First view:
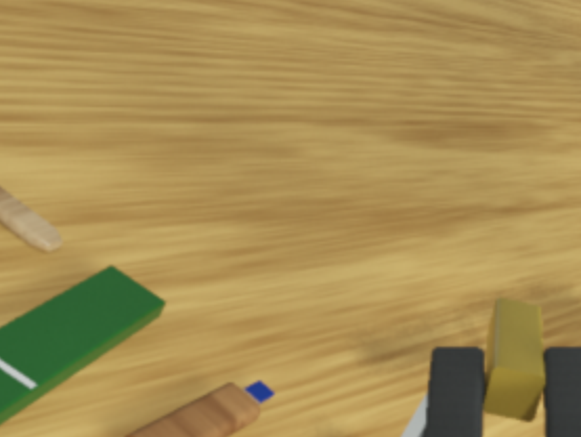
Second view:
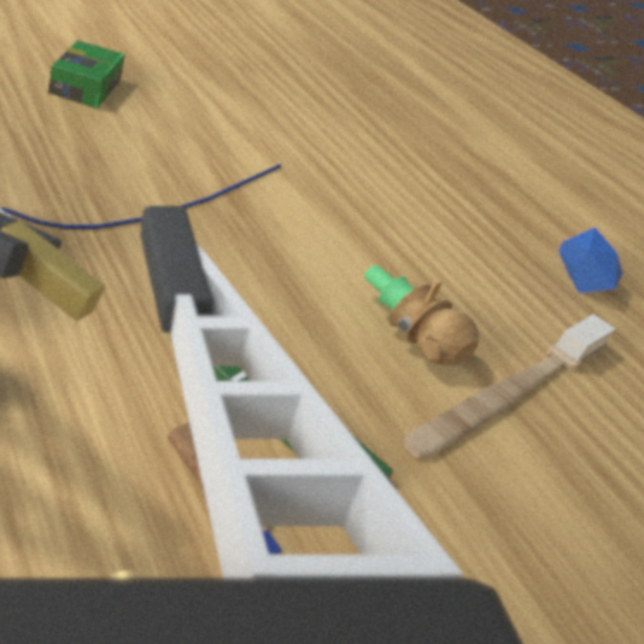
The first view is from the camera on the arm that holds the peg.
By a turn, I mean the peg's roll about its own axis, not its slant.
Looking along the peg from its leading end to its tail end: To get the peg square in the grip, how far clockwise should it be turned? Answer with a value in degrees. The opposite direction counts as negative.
13
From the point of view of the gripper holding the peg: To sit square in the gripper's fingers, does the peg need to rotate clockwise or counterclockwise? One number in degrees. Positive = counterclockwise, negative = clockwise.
13
